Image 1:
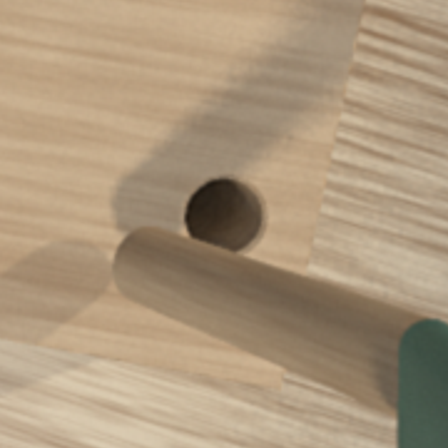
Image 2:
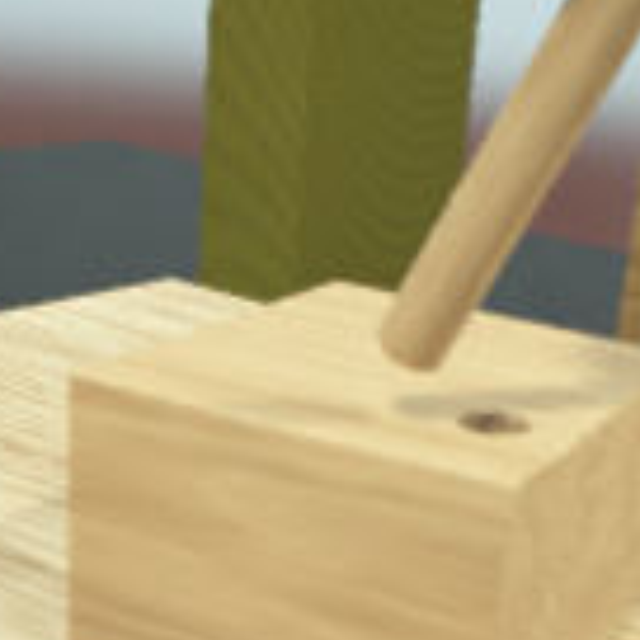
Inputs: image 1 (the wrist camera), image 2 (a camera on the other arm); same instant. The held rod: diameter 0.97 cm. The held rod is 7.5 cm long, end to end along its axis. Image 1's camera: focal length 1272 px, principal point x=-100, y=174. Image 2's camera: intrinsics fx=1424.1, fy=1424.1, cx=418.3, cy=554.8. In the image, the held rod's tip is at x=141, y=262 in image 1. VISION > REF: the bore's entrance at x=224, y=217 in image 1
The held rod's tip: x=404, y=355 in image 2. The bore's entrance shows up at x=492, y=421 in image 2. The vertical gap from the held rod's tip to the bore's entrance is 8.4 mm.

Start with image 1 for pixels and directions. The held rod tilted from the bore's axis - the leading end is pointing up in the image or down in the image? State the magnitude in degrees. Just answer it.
2° up
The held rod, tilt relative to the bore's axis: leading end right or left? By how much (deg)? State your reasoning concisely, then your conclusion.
Leading end at x=141, y=262
30 mm back along its center line: x=301, y=324
If it were straight, that would be at x=183, y=316
The difference has a component of 123.9 px right
At about 9.96 px/mm, that's 123.9 / 9.96 = 12.4 mm
Its back end leans asin(12.4 / 30) = 24° that way, so its leading end points left
=> 24° left
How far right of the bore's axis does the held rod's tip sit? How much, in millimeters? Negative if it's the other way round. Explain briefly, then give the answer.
Leading end at x=141, y=262, bore at x=224, y=217
Gap along the axis ≈ 8.4 mm
Pushed straight in, it lands at x=131, y=250
Its miss has a component of 91.6 px left
Scale that way ≈ 7.75 px/mm
Offset = 91.6 / 7.75 = 11.8 mm
=> -11.8
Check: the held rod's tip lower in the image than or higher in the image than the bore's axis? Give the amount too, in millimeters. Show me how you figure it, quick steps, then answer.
Leading end at x=141, y=262, bore at x=224, y=217
Gap along the axis ≈ 8.4 mm
Pushed straight in, it lands at x=131, y=250
Its miss has a component of 34.4 px down in the image
Scale that way ≈ 7.59 px/mm
Offset = 34.4 / 7.59 = 4.5 mm
=> 4.5 mm lower
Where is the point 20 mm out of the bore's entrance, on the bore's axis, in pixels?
x=260, y=242
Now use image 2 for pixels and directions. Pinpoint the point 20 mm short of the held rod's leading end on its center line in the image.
x=480, y=226
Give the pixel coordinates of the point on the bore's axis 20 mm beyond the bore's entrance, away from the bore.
x=510, y=275
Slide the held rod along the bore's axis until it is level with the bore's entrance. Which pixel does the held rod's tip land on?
x=398, y=415
